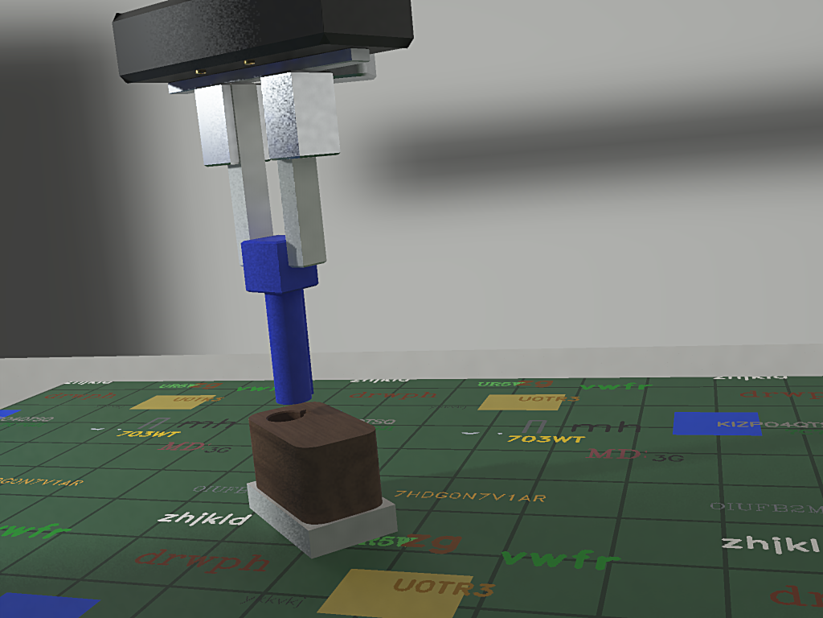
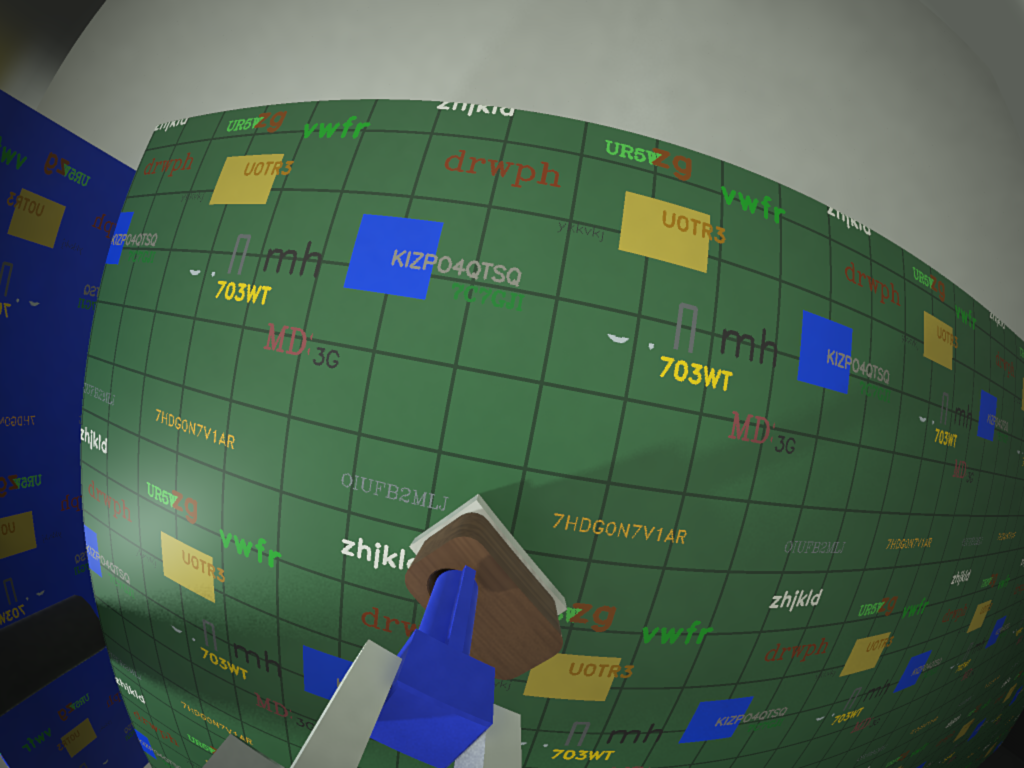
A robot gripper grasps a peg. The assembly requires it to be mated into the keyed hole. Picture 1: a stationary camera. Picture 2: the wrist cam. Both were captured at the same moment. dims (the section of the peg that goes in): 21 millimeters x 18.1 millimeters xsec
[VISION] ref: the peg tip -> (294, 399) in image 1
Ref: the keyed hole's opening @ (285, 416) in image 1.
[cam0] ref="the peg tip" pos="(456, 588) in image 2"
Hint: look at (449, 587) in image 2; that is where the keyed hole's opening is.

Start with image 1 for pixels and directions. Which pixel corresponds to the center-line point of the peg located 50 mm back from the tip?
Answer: (284, 302)
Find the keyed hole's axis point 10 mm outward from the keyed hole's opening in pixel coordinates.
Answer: (283, 396)
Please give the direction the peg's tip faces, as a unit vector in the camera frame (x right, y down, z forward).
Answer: [0.08, 0.98, 0.19]
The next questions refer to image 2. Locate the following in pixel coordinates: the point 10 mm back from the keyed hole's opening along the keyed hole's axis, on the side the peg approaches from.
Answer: (445, 598)
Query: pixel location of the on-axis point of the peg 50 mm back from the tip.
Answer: (439, 660)
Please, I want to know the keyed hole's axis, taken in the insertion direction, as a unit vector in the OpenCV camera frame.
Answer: [0.00, 0.02, 1.00]
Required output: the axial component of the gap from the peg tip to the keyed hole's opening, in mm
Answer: 7 mm
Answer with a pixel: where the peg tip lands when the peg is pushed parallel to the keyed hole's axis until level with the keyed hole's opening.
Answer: (458, 581)
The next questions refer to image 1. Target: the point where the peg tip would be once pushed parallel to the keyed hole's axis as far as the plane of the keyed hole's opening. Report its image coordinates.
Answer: (295, 413)
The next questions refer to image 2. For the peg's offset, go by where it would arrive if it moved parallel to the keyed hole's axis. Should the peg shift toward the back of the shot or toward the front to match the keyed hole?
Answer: Toward the back
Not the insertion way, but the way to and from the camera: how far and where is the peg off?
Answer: 5 mm too close to the camera
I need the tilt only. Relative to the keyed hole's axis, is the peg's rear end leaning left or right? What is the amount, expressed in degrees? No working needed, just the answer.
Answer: right, 1°
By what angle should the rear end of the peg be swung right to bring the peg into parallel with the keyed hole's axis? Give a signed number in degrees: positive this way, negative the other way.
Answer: -1
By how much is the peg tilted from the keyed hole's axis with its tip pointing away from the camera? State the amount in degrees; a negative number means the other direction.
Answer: -1
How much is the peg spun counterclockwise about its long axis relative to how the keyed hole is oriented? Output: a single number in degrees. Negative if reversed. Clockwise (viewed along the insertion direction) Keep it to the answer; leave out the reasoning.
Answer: 21
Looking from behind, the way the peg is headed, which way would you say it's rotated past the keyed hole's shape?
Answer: Counterclockwise.
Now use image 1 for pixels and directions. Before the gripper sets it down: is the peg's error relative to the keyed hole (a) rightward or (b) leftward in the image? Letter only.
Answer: a
